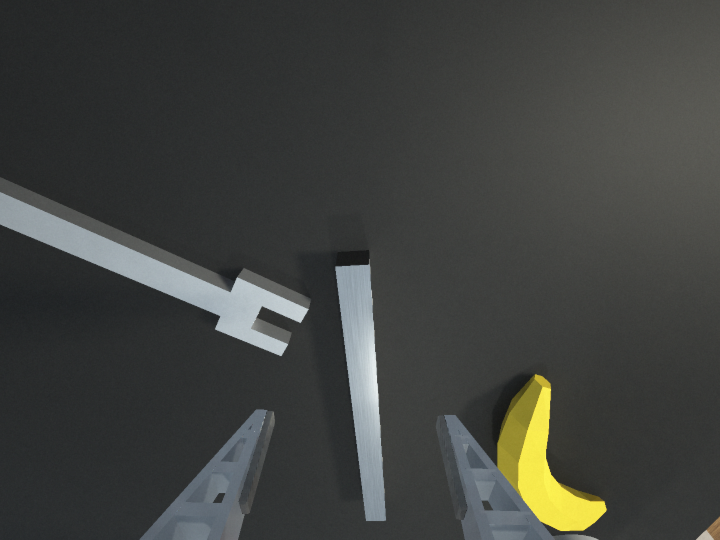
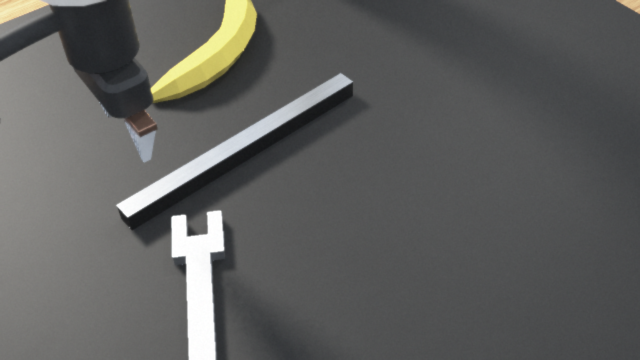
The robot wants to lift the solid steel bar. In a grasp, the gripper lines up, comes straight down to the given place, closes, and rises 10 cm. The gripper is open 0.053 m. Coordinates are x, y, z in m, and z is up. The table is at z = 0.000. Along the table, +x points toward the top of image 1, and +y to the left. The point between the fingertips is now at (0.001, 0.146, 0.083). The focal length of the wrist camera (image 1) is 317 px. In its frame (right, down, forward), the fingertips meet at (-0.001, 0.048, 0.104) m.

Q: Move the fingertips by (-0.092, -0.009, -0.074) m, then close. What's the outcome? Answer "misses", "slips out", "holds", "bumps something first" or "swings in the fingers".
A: holds

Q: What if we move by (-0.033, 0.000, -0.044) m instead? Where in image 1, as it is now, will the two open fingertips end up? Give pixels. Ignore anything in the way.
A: (305, 383) and (411, 386)

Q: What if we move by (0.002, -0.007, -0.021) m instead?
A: (306, 365) and (444, 369)

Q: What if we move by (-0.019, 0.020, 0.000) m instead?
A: (224, 451) and (372, 455)
